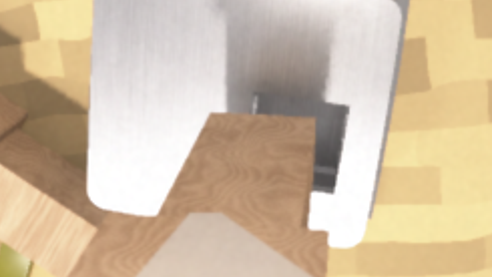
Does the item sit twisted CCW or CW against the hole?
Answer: It sits twisted 5° CCW.
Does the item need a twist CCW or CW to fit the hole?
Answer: It needs a 5° twist CW.
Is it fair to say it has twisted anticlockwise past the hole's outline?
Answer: Yes
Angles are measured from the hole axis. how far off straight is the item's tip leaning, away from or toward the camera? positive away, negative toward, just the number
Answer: -4°
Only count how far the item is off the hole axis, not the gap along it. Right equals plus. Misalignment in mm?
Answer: -8.8 mm
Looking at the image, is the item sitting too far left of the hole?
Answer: Yes
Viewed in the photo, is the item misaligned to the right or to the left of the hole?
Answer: Left
